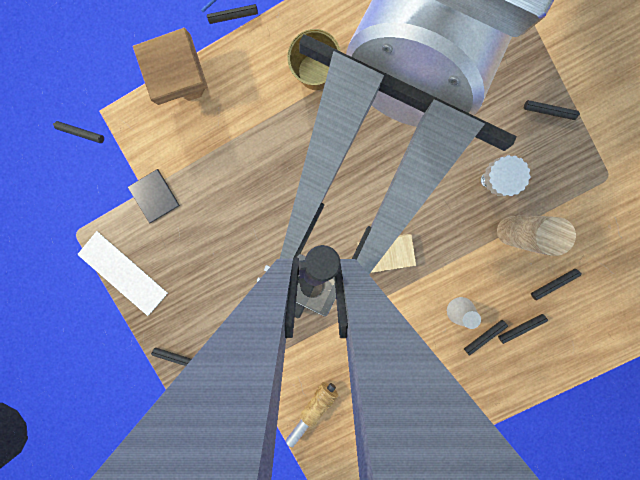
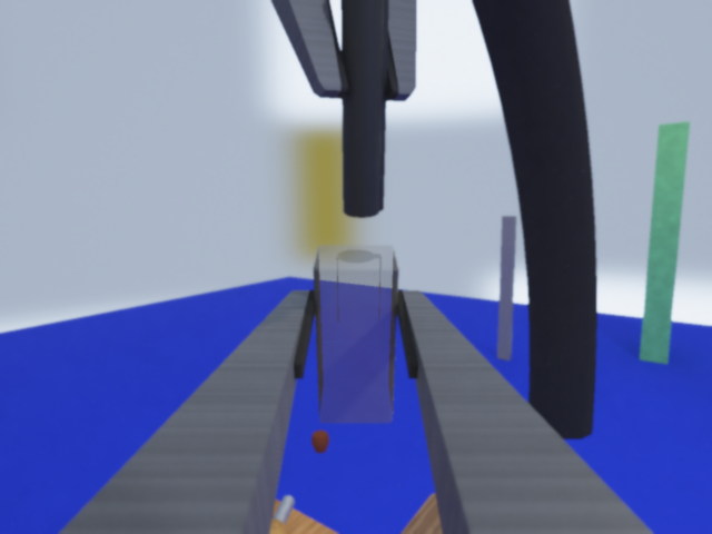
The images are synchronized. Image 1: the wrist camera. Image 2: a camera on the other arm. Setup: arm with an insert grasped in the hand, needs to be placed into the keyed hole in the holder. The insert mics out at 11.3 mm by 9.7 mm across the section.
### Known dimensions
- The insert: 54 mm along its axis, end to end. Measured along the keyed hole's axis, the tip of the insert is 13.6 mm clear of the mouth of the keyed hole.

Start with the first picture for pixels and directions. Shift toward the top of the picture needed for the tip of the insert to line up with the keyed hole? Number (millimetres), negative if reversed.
-4
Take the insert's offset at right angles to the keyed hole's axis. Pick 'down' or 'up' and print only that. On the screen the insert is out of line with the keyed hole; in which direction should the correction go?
down
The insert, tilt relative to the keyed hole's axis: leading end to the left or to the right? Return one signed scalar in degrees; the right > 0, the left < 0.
0
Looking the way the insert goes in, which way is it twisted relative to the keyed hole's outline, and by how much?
Counterclockwise, 32°
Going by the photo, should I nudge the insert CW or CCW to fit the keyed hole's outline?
Nudge it 32° CW.
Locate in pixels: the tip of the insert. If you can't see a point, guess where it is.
(315, 273)
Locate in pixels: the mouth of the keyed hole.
(312, 285)
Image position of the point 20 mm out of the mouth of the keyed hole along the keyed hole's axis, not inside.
(314, 283)
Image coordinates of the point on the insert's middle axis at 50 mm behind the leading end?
(322, 264)
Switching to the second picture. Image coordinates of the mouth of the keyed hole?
(355, 256)
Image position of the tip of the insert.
(361, 213)
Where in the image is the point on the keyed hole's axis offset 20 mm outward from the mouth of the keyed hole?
(355, 186)
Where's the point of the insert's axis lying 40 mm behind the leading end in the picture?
(362, 45)
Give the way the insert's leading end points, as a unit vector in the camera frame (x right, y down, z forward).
[0.00, 0.93, 0.38]
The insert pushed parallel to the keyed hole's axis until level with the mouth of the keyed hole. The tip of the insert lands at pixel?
(361, 261)
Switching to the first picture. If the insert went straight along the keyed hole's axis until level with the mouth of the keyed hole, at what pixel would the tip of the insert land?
(313, 275)
